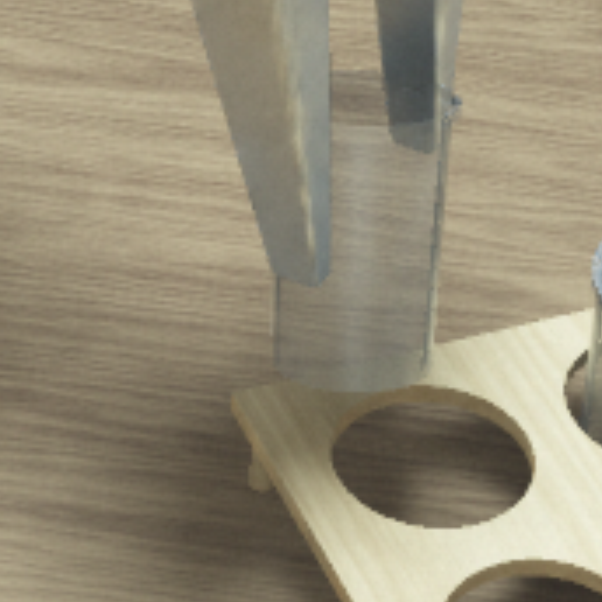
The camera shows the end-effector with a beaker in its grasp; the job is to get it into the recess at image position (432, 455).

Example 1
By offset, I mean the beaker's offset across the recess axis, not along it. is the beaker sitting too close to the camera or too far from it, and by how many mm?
too far from the camera, 8.7 mm

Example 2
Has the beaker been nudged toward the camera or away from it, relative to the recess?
Away from it

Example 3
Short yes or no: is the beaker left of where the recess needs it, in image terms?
Yes

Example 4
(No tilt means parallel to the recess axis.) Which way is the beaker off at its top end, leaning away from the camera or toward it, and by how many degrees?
Away from the camera, 21°

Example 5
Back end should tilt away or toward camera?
toward

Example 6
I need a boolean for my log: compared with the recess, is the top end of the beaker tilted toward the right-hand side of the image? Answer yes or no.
no

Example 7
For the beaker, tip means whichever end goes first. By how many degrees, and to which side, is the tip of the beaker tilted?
4° to the right
